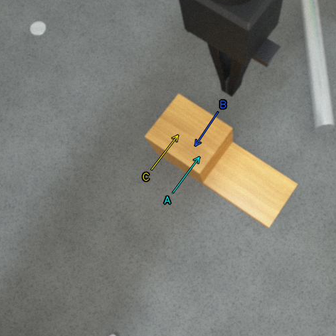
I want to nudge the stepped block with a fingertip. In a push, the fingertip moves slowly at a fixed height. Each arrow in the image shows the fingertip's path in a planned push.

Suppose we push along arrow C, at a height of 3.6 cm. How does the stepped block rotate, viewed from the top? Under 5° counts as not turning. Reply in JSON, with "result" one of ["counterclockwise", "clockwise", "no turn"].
{"result": "clockwise"}
